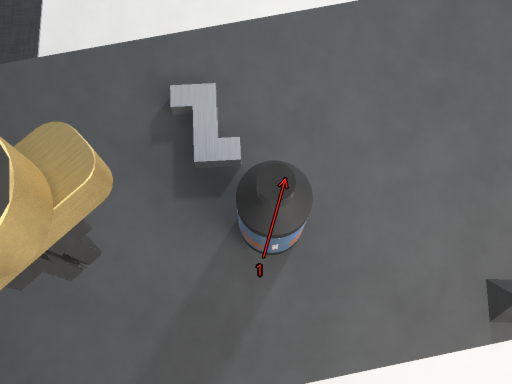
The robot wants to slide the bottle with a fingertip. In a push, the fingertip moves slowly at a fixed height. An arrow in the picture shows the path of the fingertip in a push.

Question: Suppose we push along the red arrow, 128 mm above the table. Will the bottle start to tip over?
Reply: Yes
